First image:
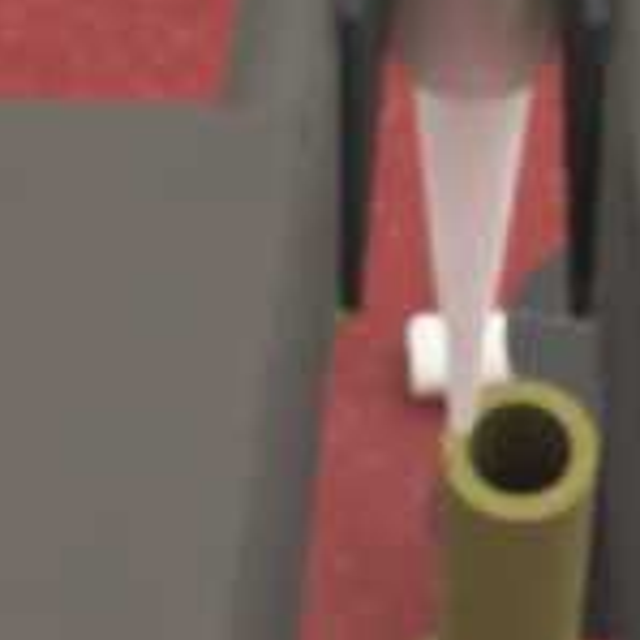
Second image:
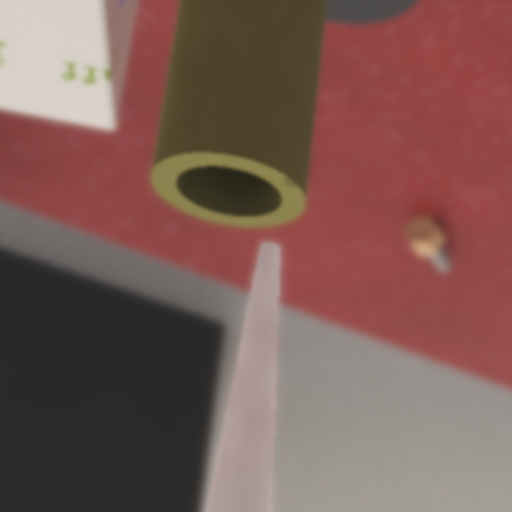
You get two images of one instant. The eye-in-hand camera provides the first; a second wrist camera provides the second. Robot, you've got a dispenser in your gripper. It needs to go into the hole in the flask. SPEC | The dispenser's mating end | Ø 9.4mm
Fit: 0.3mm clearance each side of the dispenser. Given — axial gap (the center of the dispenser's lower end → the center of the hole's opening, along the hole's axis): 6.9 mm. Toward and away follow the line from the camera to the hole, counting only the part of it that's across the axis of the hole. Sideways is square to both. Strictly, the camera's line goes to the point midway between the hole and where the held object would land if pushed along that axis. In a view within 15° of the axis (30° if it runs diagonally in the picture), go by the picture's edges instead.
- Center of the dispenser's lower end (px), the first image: (462, 424)
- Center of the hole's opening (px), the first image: (519, 448)
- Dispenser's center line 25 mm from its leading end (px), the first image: (467, 268)
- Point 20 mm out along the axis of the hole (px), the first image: (527, 331)
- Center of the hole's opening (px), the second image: (229, 192)
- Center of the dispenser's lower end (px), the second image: (270, 246)
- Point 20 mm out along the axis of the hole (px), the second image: (204, 380)
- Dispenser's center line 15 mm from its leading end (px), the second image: (253, 393)
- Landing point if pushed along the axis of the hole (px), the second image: (278, 183)
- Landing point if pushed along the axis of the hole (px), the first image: (461, 462)

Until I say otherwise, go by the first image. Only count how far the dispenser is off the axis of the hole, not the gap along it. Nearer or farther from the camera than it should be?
nearer

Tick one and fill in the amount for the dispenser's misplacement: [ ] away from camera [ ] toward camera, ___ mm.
Toward camera, 1.7 mm

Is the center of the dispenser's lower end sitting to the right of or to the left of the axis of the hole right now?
Left

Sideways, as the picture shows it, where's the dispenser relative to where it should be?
Too far left

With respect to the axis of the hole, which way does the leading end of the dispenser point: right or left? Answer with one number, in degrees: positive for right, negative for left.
0

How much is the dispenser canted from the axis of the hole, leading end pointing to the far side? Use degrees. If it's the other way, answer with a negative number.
0

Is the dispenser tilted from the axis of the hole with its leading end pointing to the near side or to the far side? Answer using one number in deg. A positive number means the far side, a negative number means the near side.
0
